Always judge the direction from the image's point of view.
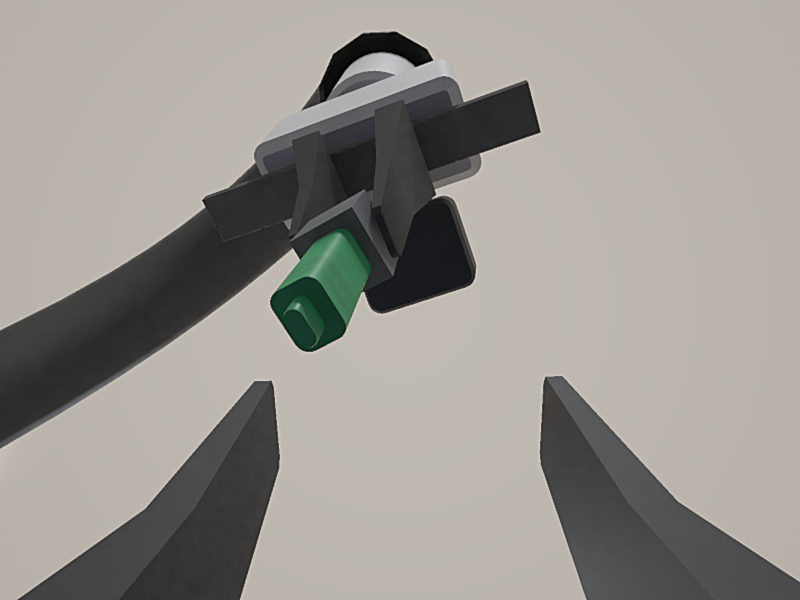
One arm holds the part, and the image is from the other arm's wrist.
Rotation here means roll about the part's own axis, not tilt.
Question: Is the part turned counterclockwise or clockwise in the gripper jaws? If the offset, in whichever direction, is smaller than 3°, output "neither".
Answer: counterclockwise
